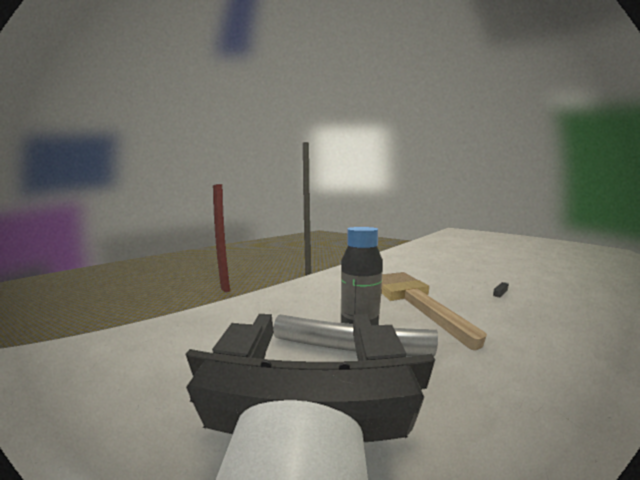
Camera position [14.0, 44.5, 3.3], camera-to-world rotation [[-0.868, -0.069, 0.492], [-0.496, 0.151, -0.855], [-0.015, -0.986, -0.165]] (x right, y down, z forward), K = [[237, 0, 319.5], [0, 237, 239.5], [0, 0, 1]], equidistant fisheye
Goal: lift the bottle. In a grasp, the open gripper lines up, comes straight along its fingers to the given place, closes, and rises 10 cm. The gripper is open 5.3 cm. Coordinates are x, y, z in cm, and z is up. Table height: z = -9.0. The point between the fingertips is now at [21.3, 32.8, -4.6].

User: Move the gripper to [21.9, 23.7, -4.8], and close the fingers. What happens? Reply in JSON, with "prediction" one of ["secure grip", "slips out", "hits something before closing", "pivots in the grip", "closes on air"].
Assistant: {"prediction": "secure grip"}

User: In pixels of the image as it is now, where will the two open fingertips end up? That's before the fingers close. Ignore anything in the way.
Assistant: [328, 283] and [381, 282]
